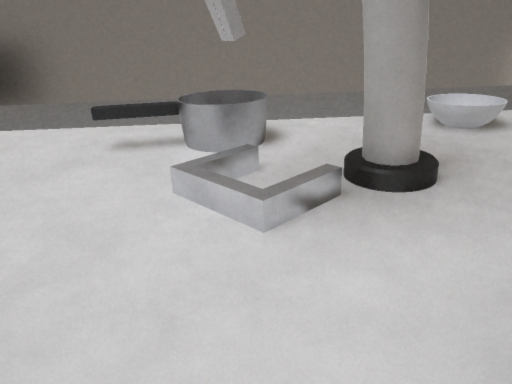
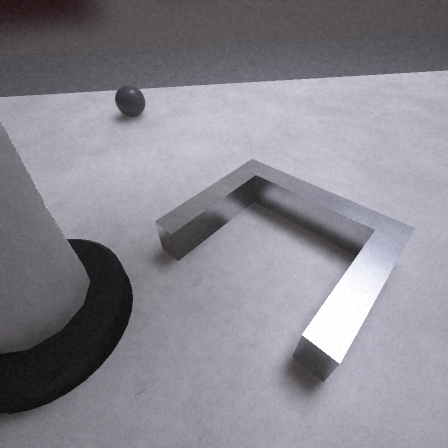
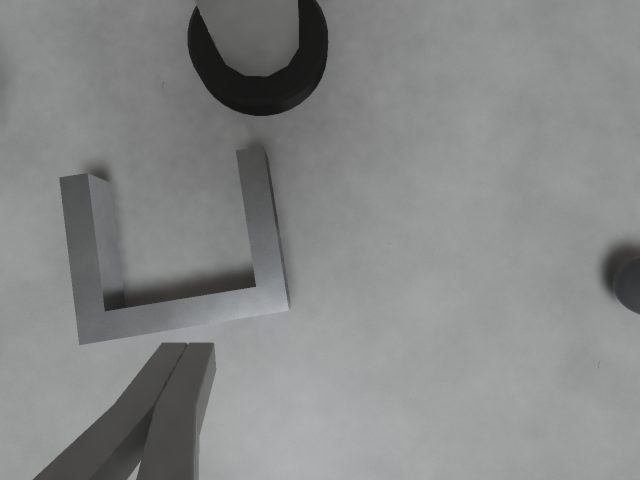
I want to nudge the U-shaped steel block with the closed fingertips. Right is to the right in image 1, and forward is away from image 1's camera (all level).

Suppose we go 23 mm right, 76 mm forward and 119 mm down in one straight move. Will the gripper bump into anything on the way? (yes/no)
no
